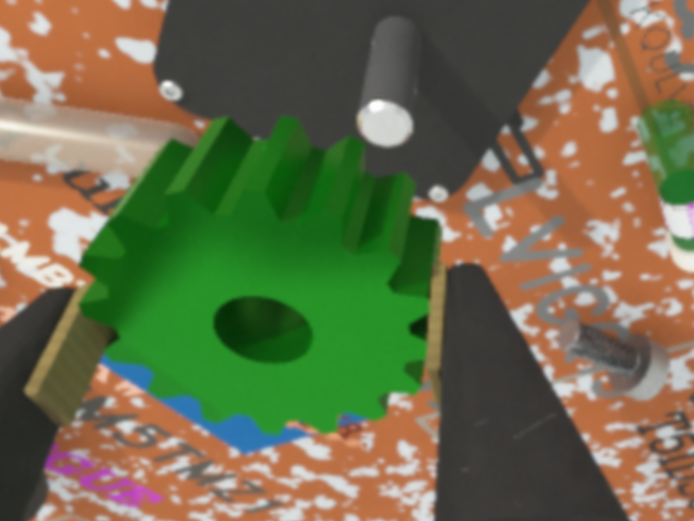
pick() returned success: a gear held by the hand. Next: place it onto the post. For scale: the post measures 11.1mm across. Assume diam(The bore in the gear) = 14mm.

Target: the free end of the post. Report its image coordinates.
(384, 127)

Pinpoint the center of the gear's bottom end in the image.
(293, 250)

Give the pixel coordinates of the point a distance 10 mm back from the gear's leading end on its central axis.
(278, 292)

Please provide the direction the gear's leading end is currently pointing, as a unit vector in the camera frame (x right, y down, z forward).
[-0.01, -0.65, 0.76]

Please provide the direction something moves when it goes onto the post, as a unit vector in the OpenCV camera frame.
[-0.04, -0.73, 0.68]

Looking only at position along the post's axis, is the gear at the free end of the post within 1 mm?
no

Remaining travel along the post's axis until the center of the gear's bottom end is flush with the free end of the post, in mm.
38.5 mm

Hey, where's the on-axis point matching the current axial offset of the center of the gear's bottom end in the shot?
(363, 268)

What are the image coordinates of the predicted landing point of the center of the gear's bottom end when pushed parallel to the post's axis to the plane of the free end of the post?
(328, 109)

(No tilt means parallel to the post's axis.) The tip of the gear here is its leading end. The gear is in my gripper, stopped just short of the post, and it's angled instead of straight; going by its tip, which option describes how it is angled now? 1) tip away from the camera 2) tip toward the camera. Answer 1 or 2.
1

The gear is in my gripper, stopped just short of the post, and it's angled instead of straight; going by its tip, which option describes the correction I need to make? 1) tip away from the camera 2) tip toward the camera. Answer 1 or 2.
2

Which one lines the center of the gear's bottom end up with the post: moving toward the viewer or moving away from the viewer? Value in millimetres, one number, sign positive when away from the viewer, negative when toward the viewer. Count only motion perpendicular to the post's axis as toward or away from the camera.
1.3

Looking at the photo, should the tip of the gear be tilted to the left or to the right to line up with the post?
To the left.

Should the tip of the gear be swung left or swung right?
It should be swung left.
